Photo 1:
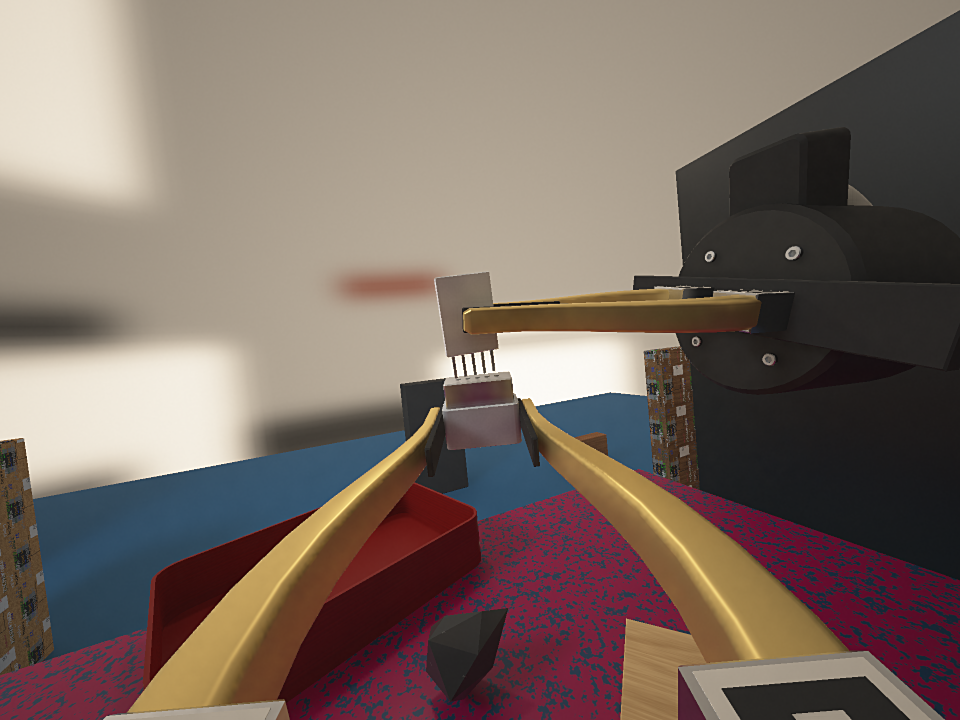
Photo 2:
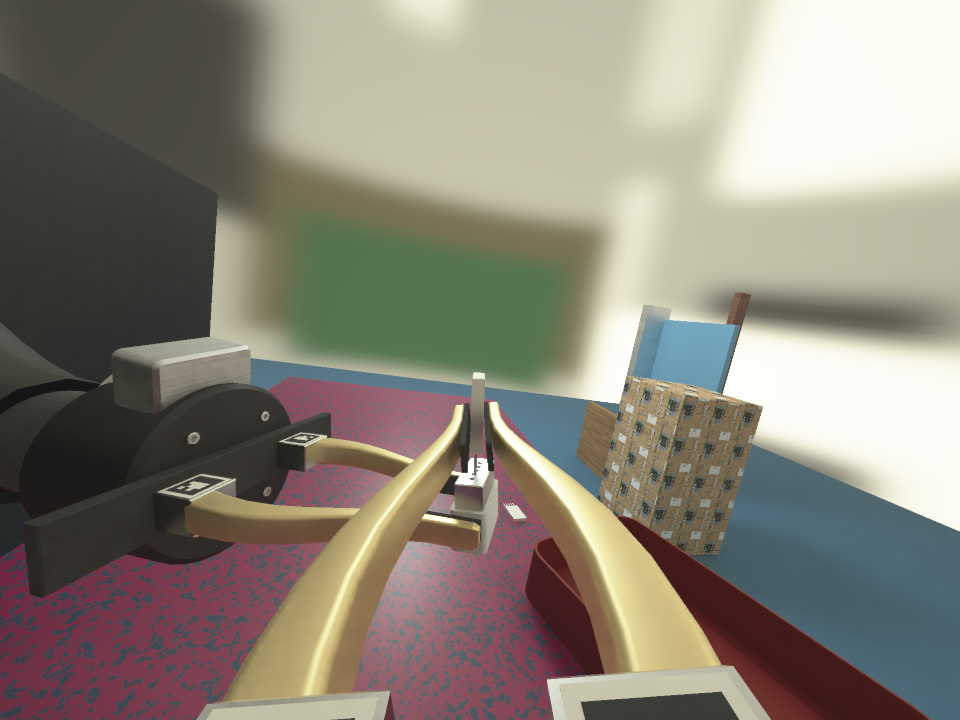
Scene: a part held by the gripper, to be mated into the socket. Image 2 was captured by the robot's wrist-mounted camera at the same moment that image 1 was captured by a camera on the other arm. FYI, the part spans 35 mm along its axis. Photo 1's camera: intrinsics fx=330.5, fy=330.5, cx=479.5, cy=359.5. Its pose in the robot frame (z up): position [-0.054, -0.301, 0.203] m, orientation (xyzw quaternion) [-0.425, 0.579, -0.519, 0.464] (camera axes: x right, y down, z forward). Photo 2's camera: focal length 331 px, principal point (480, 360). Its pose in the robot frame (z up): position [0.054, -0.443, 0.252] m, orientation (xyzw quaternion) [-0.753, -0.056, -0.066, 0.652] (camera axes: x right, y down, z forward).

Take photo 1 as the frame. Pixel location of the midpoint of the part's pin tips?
(475, 374)

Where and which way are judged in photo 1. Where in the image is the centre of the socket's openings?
(477, 377)

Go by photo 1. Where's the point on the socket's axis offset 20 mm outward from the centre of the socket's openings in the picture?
(471, 322)

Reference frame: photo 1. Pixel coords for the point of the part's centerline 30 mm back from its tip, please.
(463, 290)

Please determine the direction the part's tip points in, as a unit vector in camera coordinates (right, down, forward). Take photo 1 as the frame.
[0.13, 0.98, 0.18]

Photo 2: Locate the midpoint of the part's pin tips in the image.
(475, 466)

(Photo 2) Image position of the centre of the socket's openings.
(476, 470)

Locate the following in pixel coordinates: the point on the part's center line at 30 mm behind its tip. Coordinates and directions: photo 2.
(478, 388)

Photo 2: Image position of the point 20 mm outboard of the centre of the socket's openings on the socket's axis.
(476, 419)

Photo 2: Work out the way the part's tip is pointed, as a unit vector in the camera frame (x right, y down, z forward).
[-0.04, 1.00, 0.07]

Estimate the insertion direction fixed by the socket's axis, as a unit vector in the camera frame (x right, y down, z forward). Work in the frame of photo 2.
[0.00, 1.00, 0.10]

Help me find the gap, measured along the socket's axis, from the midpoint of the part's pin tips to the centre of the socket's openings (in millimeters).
1 mm

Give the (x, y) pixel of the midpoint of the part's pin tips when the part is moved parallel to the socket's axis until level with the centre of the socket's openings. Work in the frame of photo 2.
(475, 469)

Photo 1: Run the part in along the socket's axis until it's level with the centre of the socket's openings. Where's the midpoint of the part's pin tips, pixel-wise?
(475, 378)

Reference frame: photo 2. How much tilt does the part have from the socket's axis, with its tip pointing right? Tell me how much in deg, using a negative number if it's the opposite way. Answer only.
-2

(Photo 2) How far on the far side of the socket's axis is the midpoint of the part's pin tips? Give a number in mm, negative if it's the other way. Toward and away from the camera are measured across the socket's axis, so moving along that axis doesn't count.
1

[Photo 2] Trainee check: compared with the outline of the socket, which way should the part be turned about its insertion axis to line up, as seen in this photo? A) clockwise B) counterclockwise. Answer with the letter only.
A

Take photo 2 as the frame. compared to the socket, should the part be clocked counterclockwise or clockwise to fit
clockwise

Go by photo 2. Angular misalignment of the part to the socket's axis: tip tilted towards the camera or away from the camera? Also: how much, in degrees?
Towards, 1°

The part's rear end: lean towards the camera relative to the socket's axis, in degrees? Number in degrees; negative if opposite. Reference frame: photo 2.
-1
